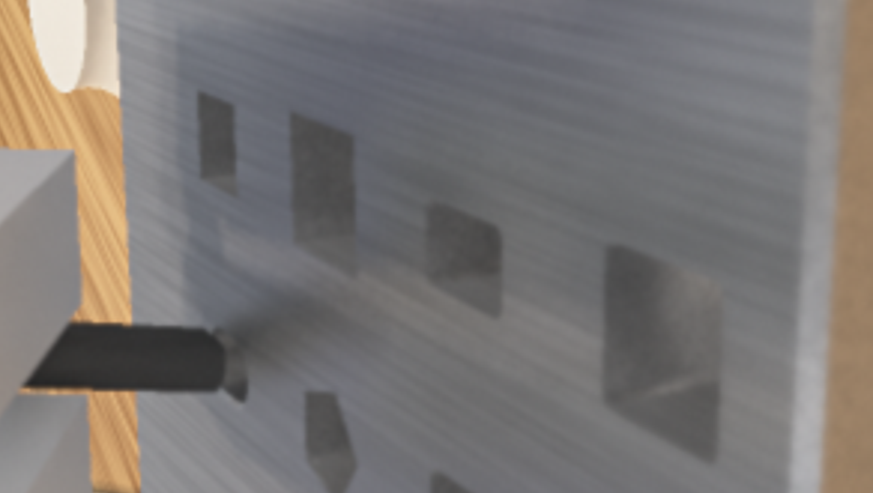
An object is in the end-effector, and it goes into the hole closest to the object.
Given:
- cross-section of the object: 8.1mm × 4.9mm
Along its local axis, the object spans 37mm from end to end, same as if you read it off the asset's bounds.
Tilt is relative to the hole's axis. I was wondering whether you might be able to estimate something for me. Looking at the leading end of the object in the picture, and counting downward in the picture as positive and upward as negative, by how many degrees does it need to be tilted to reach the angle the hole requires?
-12°
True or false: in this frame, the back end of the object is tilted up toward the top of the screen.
True
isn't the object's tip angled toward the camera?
no
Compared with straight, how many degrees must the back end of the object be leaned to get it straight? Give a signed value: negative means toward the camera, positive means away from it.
+6°
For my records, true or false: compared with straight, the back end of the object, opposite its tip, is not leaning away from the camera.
True
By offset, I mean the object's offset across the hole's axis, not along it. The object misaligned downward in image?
No
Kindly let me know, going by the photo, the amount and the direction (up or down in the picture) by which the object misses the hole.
Up, 0.8 mm
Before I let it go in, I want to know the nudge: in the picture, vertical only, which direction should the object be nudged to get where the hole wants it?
Down
